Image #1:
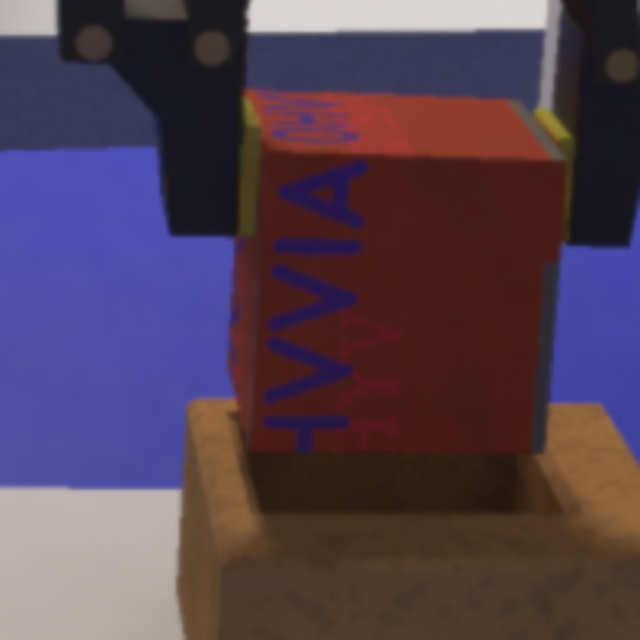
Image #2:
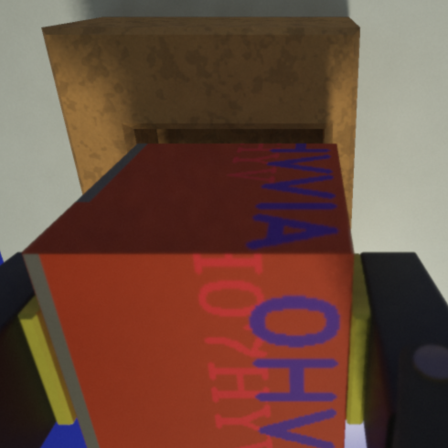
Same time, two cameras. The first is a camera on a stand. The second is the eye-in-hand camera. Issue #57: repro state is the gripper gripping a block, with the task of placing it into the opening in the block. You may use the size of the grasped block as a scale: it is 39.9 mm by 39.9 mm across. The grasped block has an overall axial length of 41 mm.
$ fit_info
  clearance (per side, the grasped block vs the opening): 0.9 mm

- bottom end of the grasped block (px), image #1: [381, 409]
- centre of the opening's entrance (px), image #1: [399, 461]
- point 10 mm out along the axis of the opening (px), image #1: [404, 393]
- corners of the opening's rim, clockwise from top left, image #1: [238, 415], [521, 418], [570, 509], [262, 508]
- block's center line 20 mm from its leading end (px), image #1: [390, 272]
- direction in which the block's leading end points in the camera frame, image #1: [-0.10, 0.98, 0.19]
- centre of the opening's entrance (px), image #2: [235, 216]
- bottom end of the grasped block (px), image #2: [243, 230]
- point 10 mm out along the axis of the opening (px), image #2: [228, 238]
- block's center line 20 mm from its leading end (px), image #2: [229, 284]
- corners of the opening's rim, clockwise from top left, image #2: [131, 131], [324, 131], [322, 289], [159, 289]
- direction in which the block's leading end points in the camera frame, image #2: [0.00, -0.45, 0.89]
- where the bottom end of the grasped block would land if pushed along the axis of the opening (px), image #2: [248, 214]
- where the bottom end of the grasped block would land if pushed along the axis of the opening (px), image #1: [377, 462]
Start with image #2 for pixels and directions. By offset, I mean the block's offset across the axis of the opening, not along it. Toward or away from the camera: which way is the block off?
Toward the camera
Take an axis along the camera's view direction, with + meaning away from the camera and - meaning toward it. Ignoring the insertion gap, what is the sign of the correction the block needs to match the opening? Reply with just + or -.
+
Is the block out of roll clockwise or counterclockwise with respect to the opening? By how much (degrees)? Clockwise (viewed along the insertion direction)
0°
